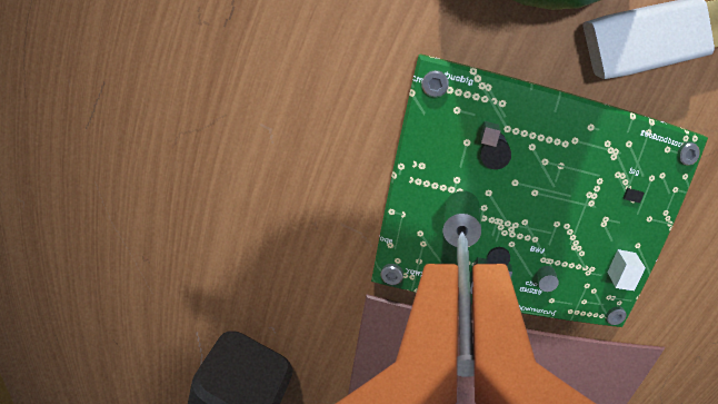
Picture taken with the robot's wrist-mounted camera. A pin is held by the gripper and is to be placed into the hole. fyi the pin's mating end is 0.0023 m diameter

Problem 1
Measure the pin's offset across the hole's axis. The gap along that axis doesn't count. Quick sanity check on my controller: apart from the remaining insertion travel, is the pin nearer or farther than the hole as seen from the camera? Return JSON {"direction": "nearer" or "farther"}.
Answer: {"direction": "nearer"}

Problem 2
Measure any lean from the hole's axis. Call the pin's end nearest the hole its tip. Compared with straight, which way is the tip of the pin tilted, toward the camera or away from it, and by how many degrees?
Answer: Toward the camera, 9°

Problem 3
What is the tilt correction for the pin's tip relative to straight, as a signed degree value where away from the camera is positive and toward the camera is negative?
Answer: +9°

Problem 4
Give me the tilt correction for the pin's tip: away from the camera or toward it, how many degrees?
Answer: Away from the camera, 9°

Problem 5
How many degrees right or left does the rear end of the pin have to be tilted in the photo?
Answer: 2° left.
